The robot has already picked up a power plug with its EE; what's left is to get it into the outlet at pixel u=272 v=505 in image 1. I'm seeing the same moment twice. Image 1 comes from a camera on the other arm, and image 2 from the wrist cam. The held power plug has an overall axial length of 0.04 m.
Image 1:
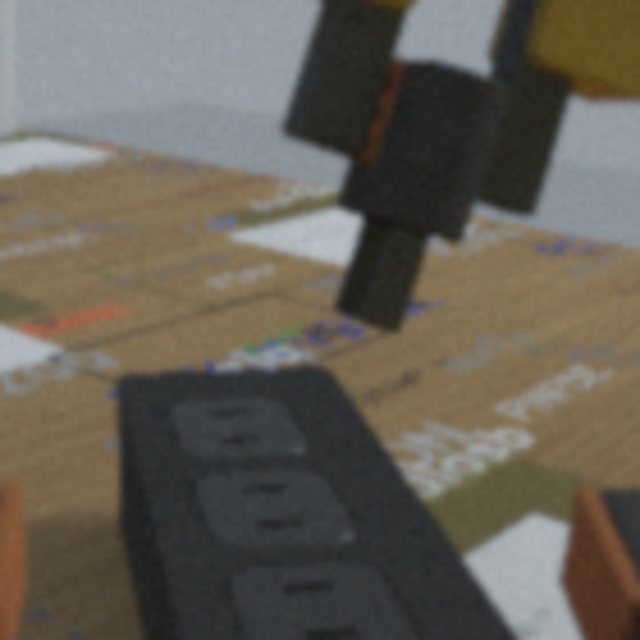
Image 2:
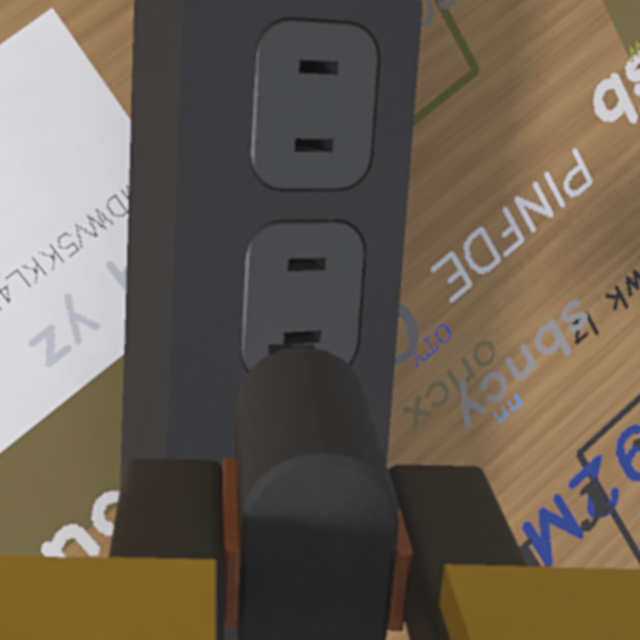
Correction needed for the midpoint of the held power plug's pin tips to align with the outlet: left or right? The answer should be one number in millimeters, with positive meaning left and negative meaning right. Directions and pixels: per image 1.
+13

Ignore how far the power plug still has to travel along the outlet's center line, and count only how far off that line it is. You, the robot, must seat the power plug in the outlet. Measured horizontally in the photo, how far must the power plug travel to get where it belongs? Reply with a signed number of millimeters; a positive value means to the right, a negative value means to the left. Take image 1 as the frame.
-13 mm

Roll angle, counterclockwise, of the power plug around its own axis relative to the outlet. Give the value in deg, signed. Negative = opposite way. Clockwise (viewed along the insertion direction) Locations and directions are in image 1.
+3

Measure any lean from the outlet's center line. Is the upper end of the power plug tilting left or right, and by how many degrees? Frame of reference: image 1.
Right, 16 degrees

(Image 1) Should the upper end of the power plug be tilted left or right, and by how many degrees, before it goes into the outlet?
Left, 16 degrees

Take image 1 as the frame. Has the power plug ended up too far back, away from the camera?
Yes

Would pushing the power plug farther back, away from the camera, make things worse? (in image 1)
Yes

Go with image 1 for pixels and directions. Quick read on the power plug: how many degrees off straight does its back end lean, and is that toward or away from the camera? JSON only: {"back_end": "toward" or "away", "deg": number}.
{"back_end": "away", "deg": 15}

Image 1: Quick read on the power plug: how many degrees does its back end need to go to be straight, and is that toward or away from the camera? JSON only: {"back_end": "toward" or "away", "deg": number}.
{"back_end": "toward", "deg": 15}

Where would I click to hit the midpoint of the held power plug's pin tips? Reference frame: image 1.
[364, 323]

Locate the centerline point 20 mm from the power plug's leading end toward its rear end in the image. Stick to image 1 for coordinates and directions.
[405, 198]

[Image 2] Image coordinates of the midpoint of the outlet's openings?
[304, 301]

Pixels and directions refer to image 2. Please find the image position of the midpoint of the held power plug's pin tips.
[288, 389]

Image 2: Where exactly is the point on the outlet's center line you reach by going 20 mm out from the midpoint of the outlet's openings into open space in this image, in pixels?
[361, 332]

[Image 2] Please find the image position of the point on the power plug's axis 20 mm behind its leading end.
[300, 471]

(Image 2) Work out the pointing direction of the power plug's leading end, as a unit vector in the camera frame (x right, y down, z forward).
[0.00, -0.33, 0.94]

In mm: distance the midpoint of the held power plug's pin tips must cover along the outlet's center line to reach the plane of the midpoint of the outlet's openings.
27 mm

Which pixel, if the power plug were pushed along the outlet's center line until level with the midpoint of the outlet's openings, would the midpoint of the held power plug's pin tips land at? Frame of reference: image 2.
[222, 337]

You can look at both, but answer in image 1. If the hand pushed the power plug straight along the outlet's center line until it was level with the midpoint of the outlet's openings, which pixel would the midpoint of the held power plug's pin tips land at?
[356, 484]
